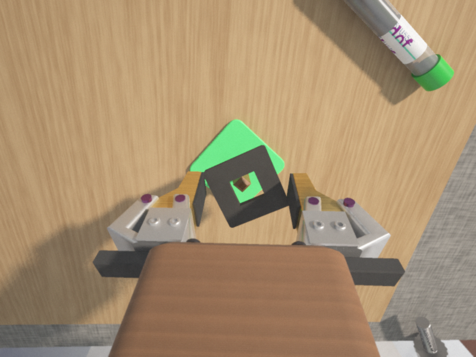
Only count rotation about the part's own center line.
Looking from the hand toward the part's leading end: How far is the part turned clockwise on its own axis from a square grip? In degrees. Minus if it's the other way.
-24.9

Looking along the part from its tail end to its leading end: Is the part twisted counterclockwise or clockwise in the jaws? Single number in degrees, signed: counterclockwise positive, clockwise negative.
24.9

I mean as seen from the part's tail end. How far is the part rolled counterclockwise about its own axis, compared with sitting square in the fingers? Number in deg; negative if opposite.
24.9

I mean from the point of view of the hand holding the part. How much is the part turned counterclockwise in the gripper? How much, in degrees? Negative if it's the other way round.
24.9
